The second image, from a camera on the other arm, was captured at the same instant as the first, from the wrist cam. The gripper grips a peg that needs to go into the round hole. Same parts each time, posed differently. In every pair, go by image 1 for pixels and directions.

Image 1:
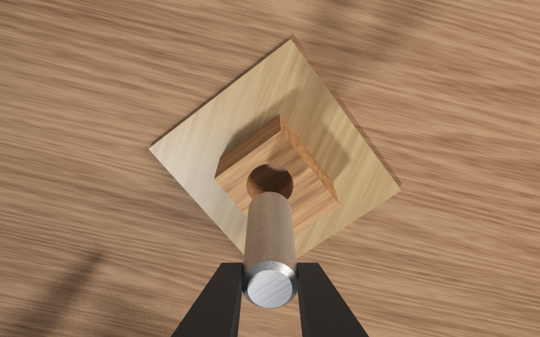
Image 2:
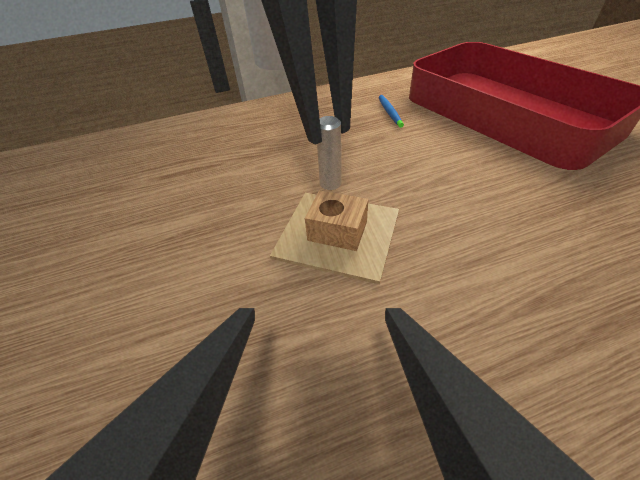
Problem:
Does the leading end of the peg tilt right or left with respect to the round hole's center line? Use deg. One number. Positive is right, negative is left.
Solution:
0
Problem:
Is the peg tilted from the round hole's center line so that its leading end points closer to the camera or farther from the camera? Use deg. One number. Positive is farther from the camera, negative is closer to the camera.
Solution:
0
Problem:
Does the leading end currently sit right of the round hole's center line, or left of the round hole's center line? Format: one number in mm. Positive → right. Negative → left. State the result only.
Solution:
0
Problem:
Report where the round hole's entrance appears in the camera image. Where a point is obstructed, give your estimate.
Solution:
(269, 185)

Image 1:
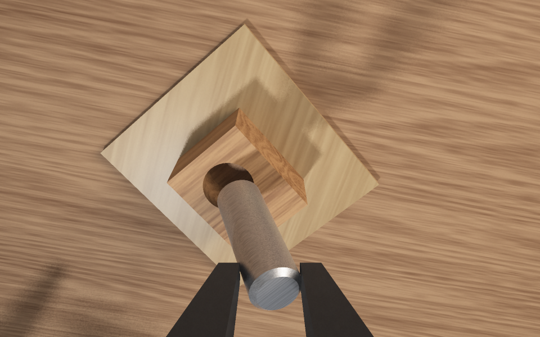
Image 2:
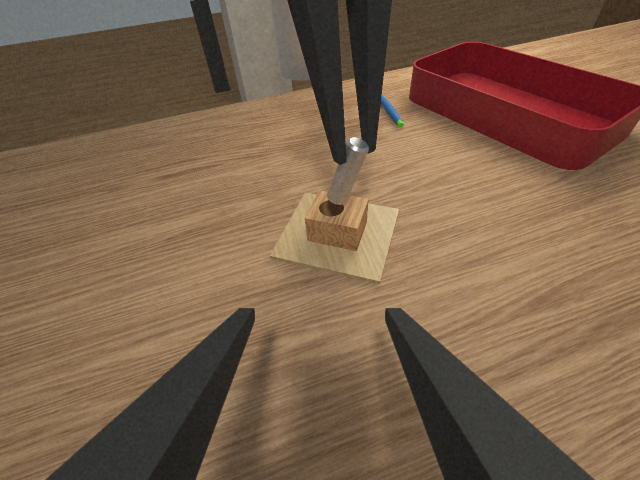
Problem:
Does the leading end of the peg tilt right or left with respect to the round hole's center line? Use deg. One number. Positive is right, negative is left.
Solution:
-17
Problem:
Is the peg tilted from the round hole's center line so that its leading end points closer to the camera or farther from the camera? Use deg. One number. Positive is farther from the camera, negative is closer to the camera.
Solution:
-6
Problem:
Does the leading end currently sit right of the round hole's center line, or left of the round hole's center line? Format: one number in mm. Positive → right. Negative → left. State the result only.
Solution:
4
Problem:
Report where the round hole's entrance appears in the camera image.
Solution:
(228, 186)
